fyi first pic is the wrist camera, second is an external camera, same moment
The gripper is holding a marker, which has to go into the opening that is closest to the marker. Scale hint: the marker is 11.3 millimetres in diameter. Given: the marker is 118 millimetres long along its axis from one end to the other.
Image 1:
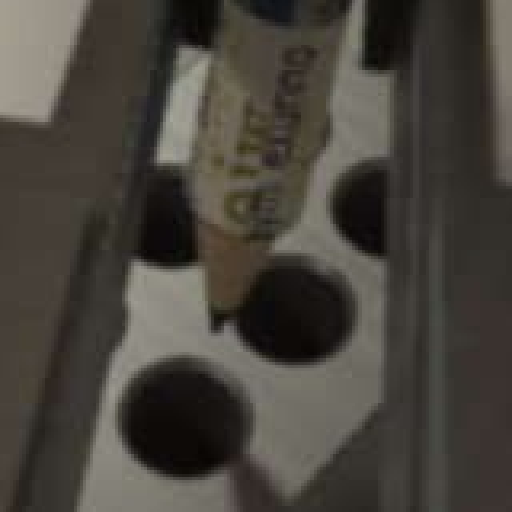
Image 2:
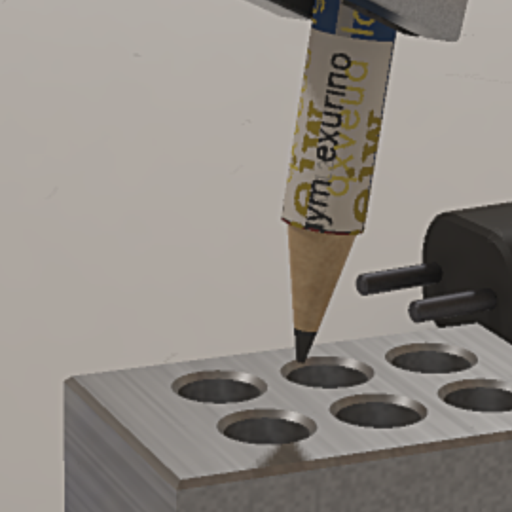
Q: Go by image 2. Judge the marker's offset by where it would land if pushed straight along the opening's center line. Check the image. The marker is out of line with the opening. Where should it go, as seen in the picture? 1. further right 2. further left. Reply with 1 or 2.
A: 2
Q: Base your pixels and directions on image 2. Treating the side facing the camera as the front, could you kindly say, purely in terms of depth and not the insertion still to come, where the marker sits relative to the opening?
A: Behind it
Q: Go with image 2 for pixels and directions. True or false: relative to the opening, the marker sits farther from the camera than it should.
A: True
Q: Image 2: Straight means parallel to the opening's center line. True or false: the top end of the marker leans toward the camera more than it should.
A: False
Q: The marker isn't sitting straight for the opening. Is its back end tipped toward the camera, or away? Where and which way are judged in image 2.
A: Away
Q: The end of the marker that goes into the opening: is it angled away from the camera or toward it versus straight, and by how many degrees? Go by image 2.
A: Toward the camera, 5°
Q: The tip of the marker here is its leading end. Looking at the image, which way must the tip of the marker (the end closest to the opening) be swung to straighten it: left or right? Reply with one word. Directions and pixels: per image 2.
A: right
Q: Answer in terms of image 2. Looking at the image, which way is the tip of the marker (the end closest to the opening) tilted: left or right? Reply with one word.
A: left
